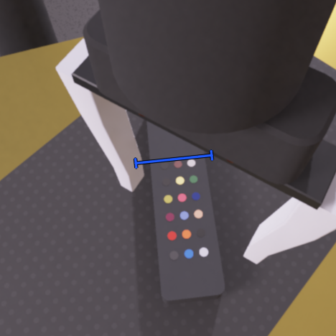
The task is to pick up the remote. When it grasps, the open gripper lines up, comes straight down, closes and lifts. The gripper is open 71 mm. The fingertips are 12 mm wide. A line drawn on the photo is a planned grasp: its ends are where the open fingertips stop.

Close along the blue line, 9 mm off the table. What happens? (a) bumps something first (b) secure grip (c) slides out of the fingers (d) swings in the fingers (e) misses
b
